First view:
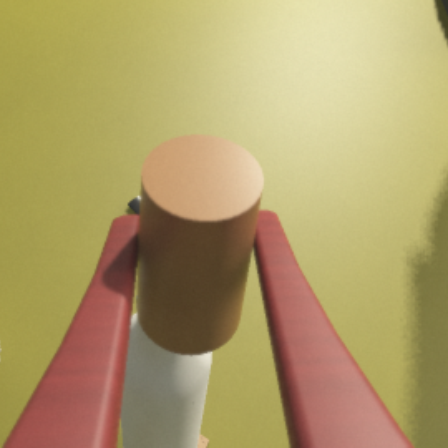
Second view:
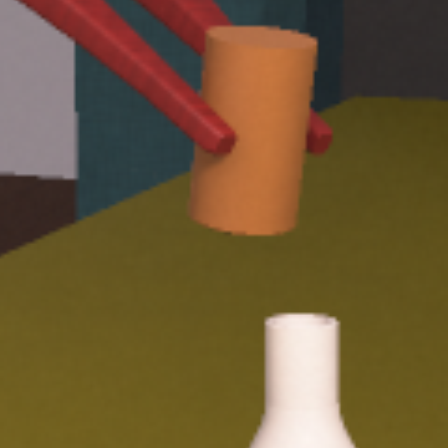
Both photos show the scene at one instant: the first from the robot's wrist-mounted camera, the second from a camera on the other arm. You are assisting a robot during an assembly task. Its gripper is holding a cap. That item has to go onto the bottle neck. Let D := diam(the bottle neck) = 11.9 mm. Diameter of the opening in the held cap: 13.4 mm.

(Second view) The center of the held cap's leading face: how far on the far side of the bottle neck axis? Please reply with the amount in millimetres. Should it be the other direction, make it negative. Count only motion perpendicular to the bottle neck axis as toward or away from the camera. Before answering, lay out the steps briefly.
The second view: leading end at (241, 219), bottle neck at (301, 320)
The first view: leading end at (188, 308), bottle neck at (166, 295)
Let g be the gap along the axis, d the offset away from the second view's camera, and s the offset to the right in the second view
s ≈ -9.6 mm
In the second view it looks 16.8 mm out along the axis: 0.98 g + 0.19 d = 16.8
In the first view it looks -1.9 mm out along the axis: 0.43 g - 0.67 d + 0.61 s = -1.9
Solving: g = 16.3 mm, d = 4.5 mm
Final answer: 4.5
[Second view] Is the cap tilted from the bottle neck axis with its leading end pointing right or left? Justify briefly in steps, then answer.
Leading end at (241, 219)
30 mm back along its center line: (261, 44)
If it were straight, that would be at (239, 40)
The difference has a component of 21.9 px right
At about 6.14 px/mm, that's 21.9 / 6.14 = 3.6 mm
Its rear end leans asin(3.6 / 30) = 7° that way, so its leading end points left
Final answer: Left
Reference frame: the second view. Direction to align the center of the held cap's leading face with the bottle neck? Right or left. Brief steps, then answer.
Leading end at (241, 219), bottle neck at (301, 320)
Gap along the axis ≈ 16.2 mm
Pushed straight on, it lands at (242, 314)
Its miss has a component of 58.2 px left
Scale that way ≈ 6.07 px/mm
Offset = 58.2 / 6.07 = 9.6 mm
Final answer: Right
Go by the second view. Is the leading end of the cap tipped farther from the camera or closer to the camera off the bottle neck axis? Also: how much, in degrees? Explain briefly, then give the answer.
If it were straight, the cap would be seen about 82° from end-on
It's seen about 73° from end-on
Its rear end leans 82 - 73 = 9° closer to the camera, so its leading end points farther from the camera
Final answer: Farther, 9°
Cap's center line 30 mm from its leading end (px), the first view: (202, 180)
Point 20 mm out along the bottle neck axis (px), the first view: (168, 244)
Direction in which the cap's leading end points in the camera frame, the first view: [-0.07, 0.84, 0.54]
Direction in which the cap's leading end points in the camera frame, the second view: [-0.07, 0.96, 0.26]
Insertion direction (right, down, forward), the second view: [0.02, 1.00, 0.09]
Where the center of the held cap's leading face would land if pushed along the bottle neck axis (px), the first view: (185, 346)
